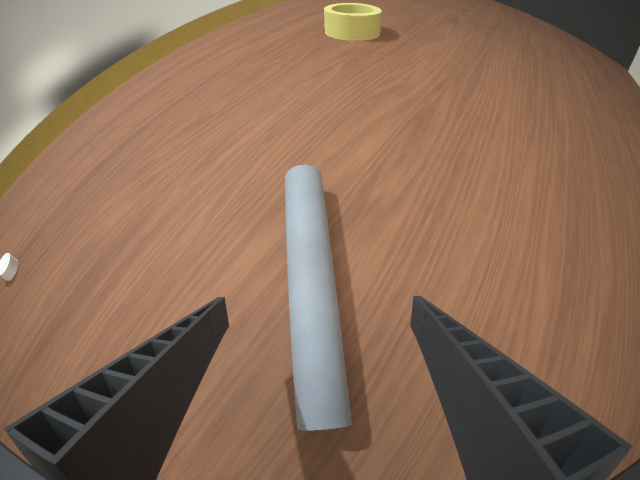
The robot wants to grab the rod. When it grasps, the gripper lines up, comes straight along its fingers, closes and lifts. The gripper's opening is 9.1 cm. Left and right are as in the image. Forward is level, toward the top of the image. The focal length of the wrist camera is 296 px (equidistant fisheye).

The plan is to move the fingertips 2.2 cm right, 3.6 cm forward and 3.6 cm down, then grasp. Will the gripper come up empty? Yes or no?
No
